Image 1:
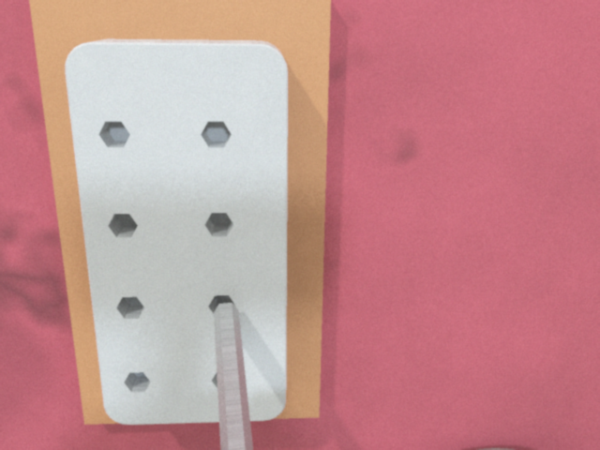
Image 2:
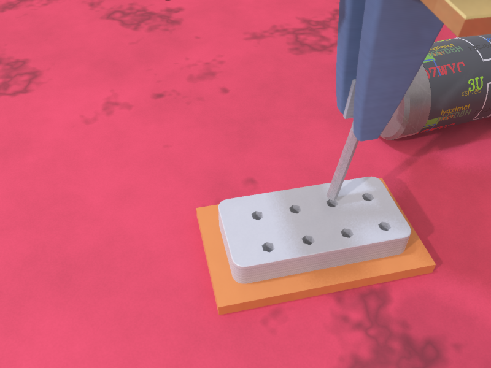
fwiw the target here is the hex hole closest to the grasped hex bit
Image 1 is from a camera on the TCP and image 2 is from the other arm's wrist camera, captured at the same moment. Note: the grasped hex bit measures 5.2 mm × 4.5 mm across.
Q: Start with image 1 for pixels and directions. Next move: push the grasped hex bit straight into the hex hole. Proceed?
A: No. Swing the grasped hex bit's tail end 7° to the left and 11° nearer to the camera, pivoting on its tip. Turn it 2° clockwise, as seen from its tail end. Shift the grasped hex bit 1 mm to the left and 1 mm further from the camera. Then slide it straight in.
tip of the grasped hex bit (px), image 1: (226, 310)
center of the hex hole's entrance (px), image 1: (222, 306)
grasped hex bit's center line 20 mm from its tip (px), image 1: (231, 381)
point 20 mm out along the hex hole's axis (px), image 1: (215, 356)
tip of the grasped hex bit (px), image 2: (331, 197)
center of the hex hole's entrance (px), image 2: (332, 203)
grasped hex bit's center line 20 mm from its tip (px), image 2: (344, 163)
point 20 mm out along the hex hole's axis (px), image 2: (337, 172)
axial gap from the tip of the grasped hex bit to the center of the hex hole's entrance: 3 mm
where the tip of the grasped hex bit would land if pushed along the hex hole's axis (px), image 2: (330, 201)
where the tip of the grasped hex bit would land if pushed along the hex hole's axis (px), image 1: (226, 304)
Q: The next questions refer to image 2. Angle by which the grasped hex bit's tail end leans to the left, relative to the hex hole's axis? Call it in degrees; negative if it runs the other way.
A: -8
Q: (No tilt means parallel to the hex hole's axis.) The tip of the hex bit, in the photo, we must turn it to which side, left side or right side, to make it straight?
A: right
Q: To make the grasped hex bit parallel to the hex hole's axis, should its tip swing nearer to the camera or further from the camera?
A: further
